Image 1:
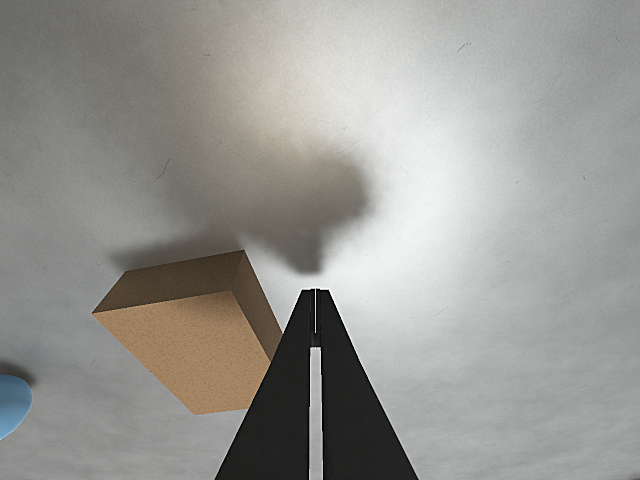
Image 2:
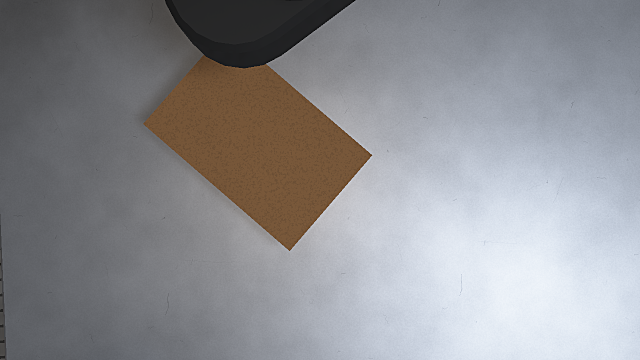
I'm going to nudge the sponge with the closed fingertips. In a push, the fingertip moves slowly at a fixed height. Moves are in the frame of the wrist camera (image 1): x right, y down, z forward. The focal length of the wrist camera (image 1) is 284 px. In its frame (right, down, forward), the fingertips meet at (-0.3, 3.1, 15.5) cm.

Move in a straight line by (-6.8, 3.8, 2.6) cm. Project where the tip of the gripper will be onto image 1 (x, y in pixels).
(209, 348)

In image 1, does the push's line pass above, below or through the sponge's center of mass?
Through it

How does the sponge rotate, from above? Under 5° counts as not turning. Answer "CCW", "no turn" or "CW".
no turn

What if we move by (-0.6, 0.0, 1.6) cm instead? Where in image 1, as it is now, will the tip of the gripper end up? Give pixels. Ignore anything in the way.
(305, 290)
